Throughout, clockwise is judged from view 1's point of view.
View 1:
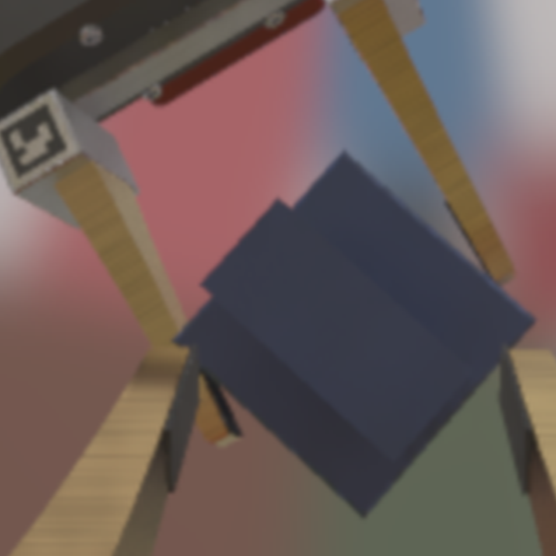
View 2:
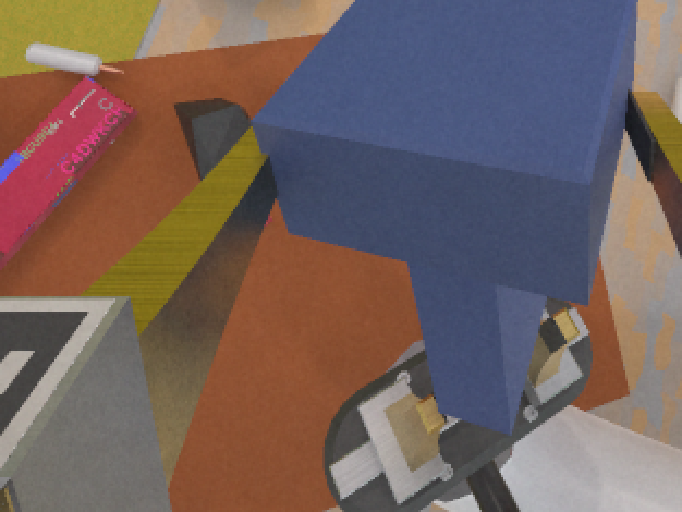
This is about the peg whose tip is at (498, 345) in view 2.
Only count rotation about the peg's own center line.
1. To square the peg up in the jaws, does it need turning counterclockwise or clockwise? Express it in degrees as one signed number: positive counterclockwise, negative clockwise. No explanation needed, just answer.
-18
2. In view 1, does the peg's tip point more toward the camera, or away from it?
Toward
